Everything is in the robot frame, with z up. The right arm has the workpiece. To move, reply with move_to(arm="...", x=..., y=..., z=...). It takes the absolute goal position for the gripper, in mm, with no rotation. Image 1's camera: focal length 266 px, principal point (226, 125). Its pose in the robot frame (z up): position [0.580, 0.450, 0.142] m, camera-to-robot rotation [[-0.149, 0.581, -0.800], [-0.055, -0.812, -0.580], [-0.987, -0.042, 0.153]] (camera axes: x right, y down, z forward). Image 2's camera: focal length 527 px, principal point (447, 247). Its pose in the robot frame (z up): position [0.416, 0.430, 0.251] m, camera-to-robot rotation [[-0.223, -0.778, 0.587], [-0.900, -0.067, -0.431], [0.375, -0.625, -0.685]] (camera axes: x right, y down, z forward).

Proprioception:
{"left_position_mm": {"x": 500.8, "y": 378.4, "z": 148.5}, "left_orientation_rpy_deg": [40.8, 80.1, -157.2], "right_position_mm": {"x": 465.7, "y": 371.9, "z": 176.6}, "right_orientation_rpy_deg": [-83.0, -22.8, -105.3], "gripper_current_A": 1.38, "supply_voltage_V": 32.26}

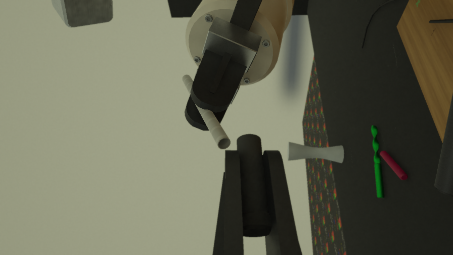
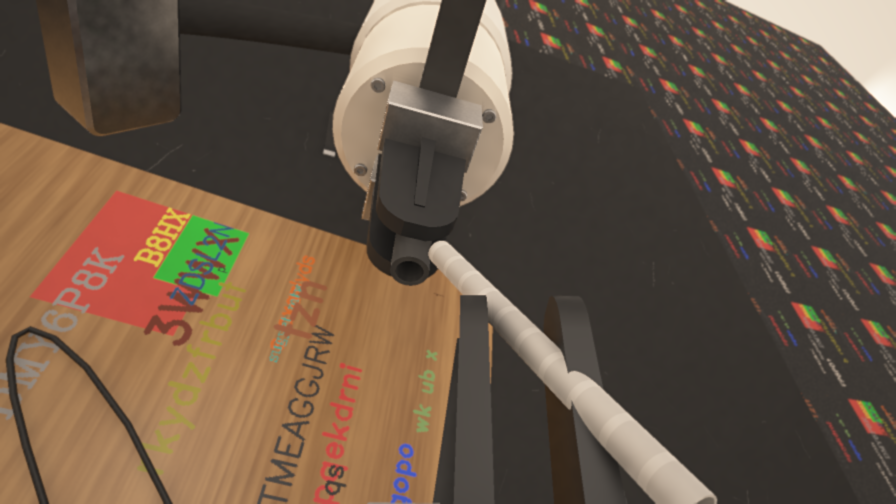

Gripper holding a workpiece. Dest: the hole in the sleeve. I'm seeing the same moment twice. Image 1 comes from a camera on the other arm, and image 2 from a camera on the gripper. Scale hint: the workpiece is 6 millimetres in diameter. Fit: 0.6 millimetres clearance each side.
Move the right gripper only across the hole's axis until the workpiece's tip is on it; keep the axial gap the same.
move_to(arm="right", x=465.7, y=376.3, z=166.0)
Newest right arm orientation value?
[-83.0, -22.8, -105.3]
